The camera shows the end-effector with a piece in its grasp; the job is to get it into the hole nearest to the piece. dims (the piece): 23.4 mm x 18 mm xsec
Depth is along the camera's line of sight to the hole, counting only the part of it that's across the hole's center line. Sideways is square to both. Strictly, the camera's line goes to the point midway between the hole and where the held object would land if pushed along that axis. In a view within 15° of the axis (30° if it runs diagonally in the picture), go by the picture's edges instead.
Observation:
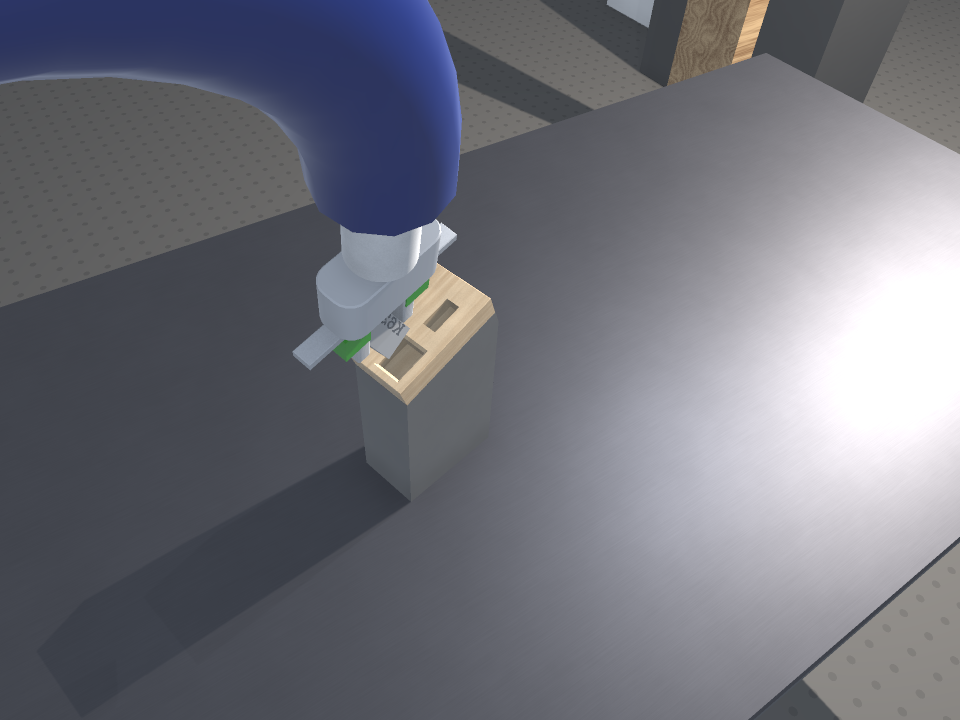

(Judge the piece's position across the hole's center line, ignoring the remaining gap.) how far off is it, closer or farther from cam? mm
closer, 1 mm
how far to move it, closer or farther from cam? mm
farther, 1 mm
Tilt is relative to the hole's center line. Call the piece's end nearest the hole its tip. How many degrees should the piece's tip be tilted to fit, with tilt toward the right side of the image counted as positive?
-17°
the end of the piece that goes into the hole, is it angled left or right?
right
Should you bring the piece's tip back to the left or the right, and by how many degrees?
The left, 17°
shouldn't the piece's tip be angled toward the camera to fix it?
no
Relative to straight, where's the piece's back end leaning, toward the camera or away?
It's leaning away from the camera.
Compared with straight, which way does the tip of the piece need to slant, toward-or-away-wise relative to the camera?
Away from the camera
